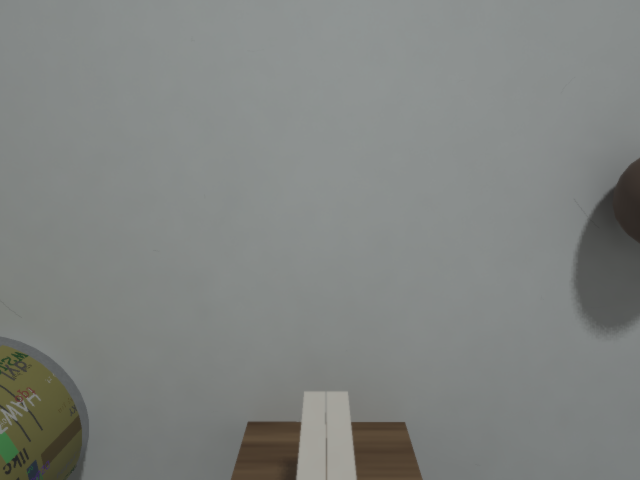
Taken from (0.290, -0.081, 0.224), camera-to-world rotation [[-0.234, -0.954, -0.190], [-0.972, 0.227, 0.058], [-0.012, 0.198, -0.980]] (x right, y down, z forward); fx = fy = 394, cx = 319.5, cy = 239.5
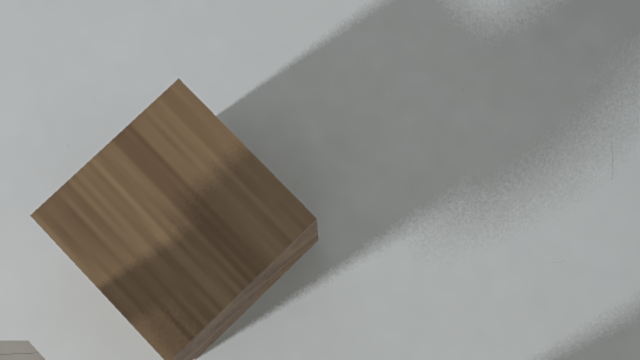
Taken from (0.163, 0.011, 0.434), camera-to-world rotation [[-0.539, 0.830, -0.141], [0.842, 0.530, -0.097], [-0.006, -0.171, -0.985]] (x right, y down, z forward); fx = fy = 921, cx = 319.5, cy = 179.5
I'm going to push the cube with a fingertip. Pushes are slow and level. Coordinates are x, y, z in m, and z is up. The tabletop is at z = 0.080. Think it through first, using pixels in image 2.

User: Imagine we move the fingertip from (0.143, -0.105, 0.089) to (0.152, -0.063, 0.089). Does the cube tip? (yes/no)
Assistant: Center of mass: (188, 229)
Path: (98, 129) to (173, 207)
The push is 0.009 m up, and the edge of the base is 0.032 m past the center of mass.
Tipping takes table friction over about 3.6, and most tables have less.
Answer: no
